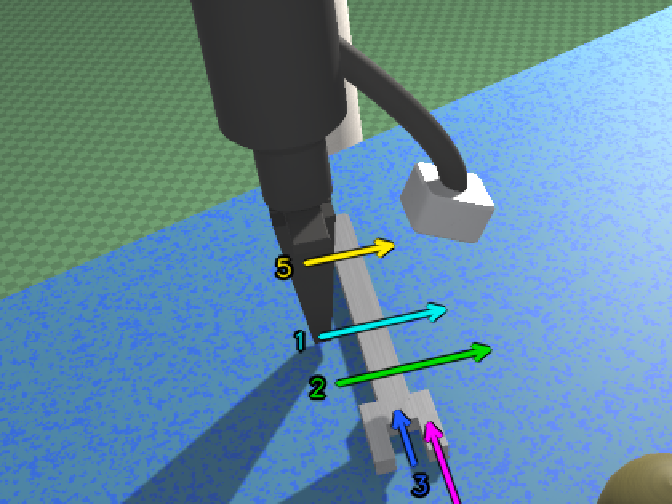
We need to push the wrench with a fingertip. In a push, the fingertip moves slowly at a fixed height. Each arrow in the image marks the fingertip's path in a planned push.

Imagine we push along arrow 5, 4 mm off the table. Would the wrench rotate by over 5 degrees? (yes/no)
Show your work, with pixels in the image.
The push goes from (306, 263) to (391, 245).
In the image, it goes mostly right.
The center of mass is at (372, 335).
The push's line passes above the center of mass.
Pushing right, above the center of mass, turns it clockwise.
Answer: yes
